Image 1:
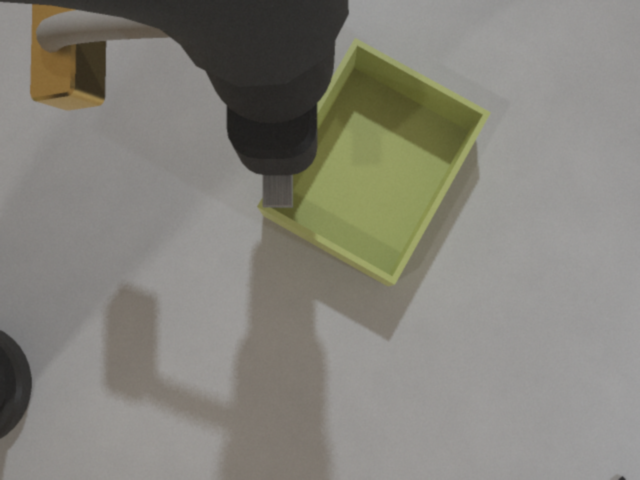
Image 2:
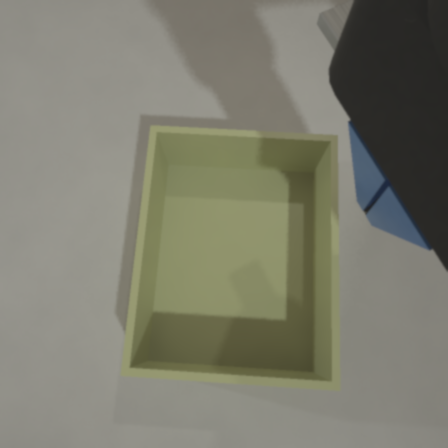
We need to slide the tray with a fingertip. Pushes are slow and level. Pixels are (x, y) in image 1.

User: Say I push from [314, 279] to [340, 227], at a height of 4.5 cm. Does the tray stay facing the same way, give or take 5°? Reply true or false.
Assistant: true
